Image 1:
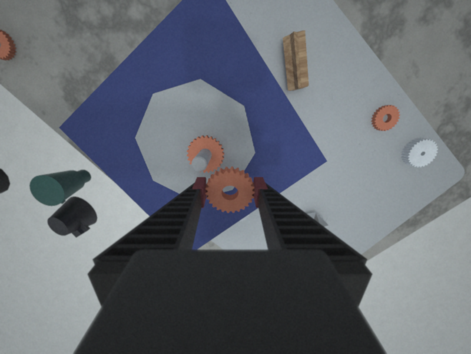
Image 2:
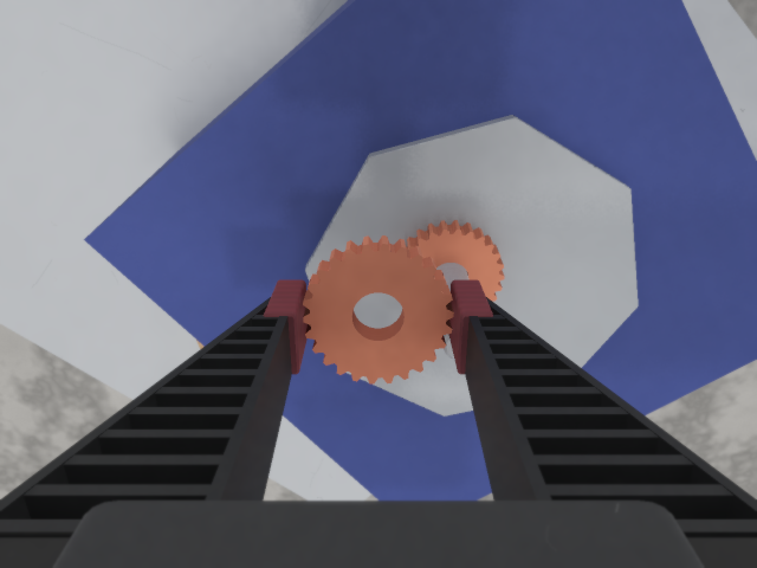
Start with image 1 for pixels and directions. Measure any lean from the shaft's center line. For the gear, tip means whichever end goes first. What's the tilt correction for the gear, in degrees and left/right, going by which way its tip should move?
2° right

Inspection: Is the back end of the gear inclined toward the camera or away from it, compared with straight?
The back end is inclined 9° away from the camera.

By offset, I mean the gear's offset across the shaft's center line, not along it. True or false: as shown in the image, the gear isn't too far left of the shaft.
True

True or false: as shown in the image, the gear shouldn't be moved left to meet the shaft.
False

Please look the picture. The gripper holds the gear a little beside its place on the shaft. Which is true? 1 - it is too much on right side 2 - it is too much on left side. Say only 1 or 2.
1

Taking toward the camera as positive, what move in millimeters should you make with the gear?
10.0 mm

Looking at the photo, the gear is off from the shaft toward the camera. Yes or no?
No
